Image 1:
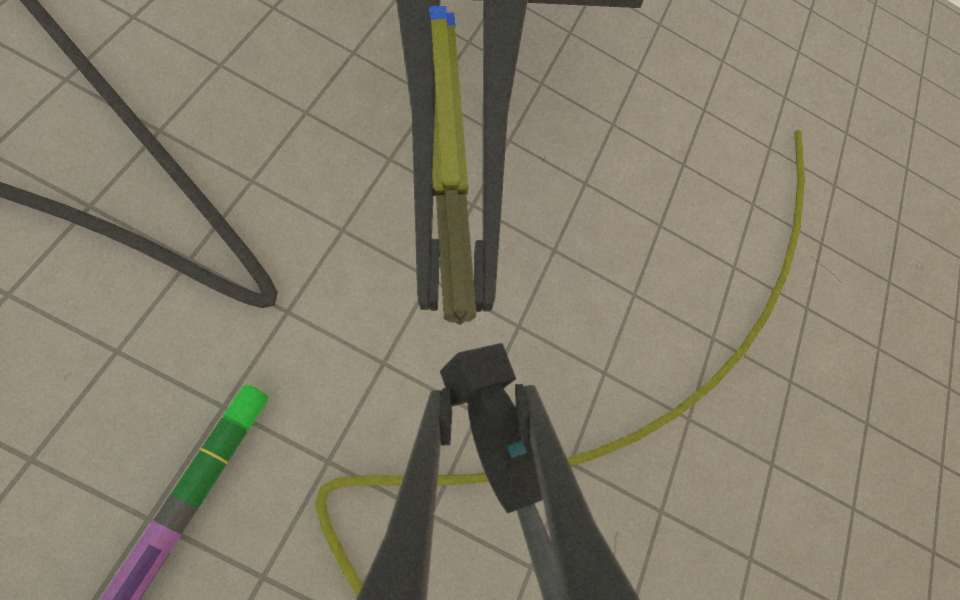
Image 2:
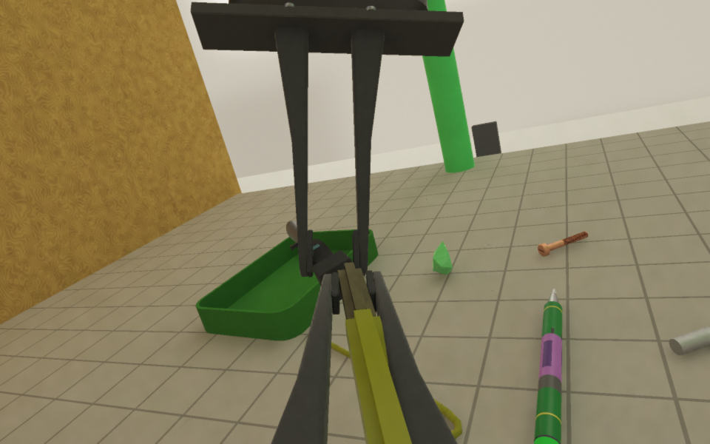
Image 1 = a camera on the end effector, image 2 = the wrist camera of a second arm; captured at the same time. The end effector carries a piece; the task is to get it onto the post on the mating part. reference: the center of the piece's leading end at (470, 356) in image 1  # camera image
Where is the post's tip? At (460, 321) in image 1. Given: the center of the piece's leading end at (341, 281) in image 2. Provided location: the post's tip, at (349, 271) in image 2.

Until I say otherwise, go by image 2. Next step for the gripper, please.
Swing the piece's back end 15° to the right, pivoting on its leading end. Twist it 21° anticlockwise, as seen from its back end. Move the piece 3.0 mm to the right and 5.7 mm toward the viewer. Then push it straight on.

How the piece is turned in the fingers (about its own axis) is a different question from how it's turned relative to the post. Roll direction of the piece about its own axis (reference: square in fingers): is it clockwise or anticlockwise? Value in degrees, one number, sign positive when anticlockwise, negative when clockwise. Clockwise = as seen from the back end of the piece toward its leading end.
-25

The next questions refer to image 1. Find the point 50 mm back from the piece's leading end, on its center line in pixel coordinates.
(550, 575)

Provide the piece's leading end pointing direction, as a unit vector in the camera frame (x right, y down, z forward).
[-0.34, -0.89, 0.31]

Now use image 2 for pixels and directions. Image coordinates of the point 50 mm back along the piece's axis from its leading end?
(302, 239)

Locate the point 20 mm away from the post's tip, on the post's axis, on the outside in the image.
(343, 250)

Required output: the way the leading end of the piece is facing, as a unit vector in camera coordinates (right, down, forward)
[0.37, 0.25, -0.90]

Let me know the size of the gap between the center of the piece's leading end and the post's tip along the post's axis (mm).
6.7 mm

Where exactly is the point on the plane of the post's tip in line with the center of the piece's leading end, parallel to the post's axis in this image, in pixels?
(343, 289)

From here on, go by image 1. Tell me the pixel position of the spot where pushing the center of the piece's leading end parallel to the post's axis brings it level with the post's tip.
(468, 329)
